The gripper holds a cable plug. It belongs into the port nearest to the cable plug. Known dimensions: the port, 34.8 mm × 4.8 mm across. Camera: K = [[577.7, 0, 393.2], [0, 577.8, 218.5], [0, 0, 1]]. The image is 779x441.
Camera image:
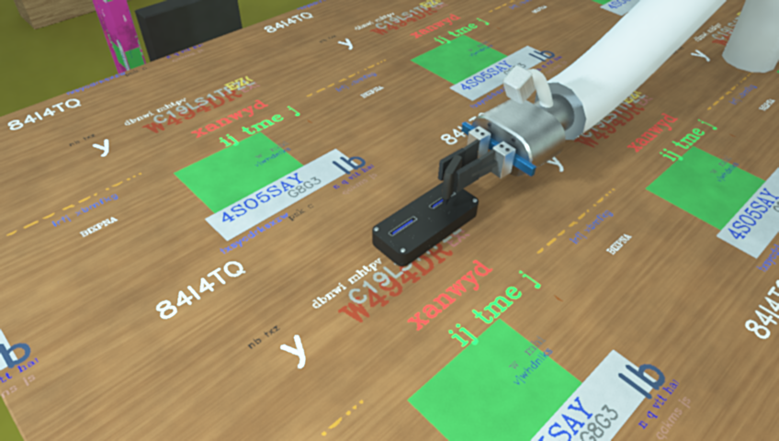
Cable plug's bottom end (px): (449, 195)
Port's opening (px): (442, 199)
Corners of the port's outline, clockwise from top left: (429, 206), (451, 191), (454, 193), (432, 208)
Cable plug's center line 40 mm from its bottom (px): (453, 166)
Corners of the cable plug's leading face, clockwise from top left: (453, 185), (456, 186), (445, 206), (442, 204)
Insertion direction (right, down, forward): [-0.02, 0.71, 0.71]
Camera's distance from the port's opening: 61.9 cm
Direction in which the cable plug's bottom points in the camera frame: [-0.02, 0.71, 0.71]
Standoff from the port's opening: 6.5 mm
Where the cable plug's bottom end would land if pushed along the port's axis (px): (449, 199)
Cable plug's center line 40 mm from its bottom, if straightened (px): (453, 166)
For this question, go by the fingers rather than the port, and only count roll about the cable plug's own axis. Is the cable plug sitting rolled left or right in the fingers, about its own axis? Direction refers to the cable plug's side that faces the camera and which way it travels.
Right
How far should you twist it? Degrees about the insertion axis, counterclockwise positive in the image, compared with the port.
-22
